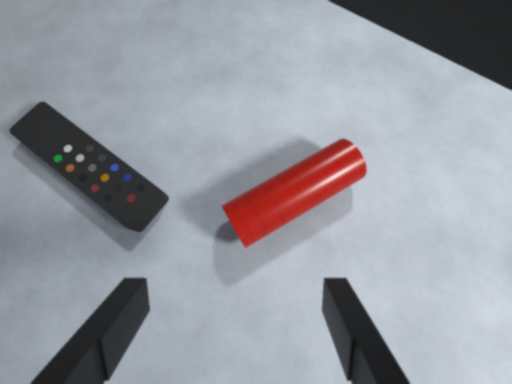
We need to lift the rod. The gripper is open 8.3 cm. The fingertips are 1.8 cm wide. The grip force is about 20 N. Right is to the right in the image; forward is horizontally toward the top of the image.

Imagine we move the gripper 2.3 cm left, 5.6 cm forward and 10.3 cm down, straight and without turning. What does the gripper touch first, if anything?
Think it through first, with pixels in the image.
Path of the gripper's tip: [235, 294] to [219, 218]
Height above the table: 10.3 cm to 0.0 cm
After 8.7 cm, a finger hits the rod at [275, 221].
Answer: The rod

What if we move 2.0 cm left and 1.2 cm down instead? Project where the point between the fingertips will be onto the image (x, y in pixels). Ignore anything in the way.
[199, 292]

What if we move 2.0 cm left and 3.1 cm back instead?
[189, 369]
